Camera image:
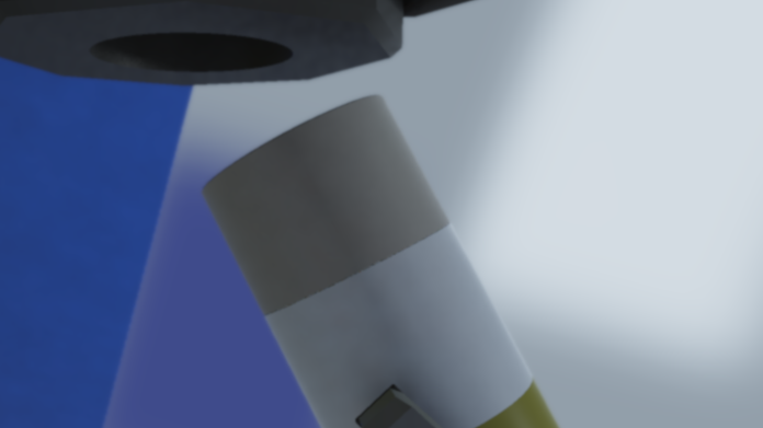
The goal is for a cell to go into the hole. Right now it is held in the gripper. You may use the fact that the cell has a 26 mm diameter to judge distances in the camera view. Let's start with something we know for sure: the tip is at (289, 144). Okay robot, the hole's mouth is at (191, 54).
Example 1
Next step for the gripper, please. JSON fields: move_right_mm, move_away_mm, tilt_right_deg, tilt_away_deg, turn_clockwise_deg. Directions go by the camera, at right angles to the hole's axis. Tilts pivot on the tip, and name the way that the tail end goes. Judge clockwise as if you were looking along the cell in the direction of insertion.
{"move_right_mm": -13.0, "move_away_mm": 3.1, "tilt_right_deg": -28, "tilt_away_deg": 6, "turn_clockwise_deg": 0}
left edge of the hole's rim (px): (91, 54)
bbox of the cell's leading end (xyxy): [200, 92, 381, 192]
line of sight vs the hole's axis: 79 deg
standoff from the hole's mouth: 12 mm
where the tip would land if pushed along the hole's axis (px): (291, 50)
